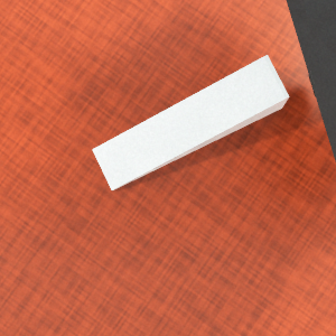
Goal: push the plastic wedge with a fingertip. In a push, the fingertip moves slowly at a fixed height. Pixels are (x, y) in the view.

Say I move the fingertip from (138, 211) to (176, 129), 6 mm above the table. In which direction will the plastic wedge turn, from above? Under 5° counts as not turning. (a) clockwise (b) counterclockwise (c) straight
a
